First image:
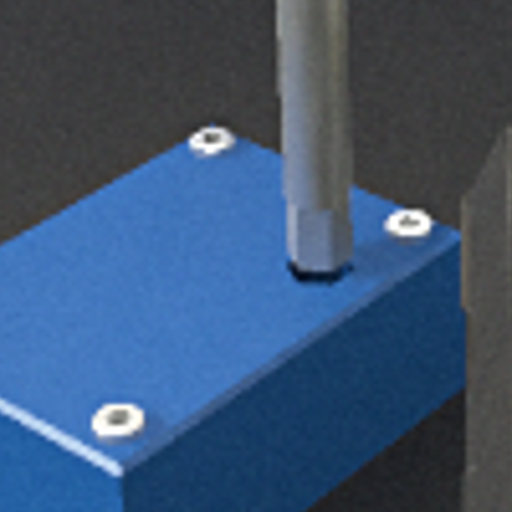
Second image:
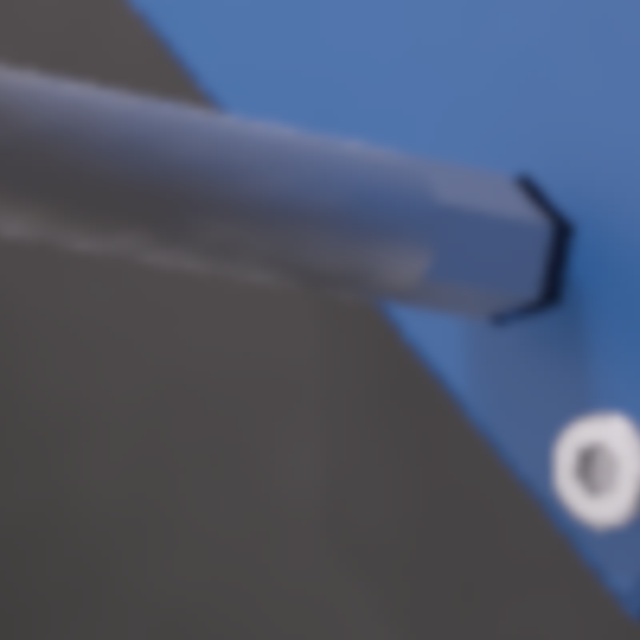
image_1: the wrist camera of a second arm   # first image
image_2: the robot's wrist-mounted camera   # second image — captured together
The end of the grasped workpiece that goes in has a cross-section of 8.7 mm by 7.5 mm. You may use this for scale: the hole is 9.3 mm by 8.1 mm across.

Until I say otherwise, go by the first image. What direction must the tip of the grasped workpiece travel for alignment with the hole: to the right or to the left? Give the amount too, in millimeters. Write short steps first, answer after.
Tip at [320, 257], hole at [320, 267]
Gap along the axis ≈ 1.4 mm
Pushed straight in, it lands at [320, 266]
Its miss has a component of 0.6 px to the right
Scale that way ≈ 7.58 px/mm
Offset = 0.6 / 7.58 = 0.1 mm
Final answer: left, 0.1 mm

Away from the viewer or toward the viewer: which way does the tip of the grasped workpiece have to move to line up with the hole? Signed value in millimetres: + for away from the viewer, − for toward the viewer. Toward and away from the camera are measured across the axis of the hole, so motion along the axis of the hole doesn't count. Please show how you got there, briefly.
The first image: tip at [320, 257], hole at [320, 267]
The second image: tip at [498, 248], hole at [511, 250]
Let g be the gap along the axis, d the offset away from the first image's camera, and s the offset to the right in the first image
s ≈ 0.1 mm
In the first image it looks 1.3 mm out along the axis: 0.83 g + 0.56 d = 1.3
In the second image it looks 0.7 mm out along the axis: 0.64 g - 0.76 d - 0.11 s = 0.7
Solving: g = 1.4 mm, d = 0.2 mm
Final answer: -0.2
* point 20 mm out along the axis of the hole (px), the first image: [315, 136]
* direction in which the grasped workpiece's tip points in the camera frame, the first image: [-0.01, 0.84, 0.54]
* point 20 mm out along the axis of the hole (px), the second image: [266, 201]
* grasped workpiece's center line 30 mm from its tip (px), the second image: [115, 173]
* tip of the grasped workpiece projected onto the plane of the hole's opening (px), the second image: [514, 251]
